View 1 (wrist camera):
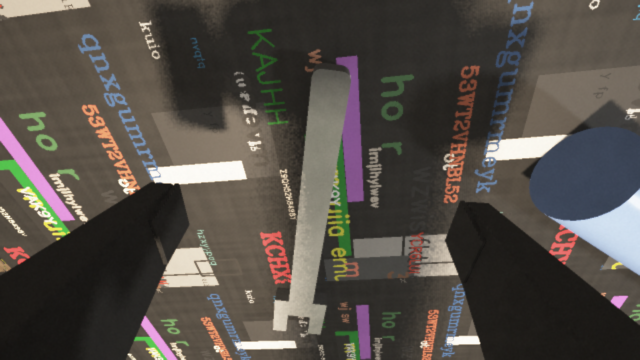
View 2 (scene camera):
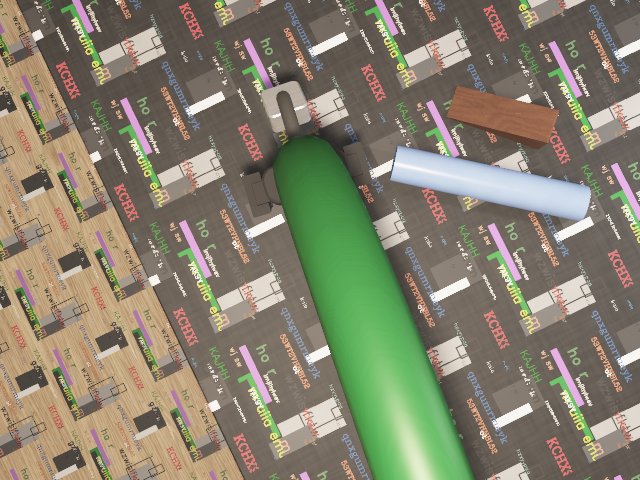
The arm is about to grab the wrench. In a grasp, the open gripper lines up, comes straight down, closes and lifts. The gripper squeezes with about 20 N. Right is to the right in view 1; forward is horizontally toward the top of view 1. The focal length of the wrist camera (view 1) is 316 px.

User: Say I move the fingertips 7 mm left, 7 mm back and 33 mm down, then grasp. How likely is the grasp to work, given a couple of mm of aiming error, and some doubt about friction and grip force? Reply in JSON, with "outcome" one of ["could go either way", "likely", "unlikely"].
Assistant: {"outcome": "unlikely"}

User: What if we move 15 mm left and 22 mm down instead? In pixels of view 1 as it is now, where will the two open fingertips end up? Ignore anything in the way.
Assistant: (168, 165) and (392, 179)

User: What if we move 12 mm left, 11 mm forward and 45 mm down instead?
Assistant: (193, 114) and (395, 127)
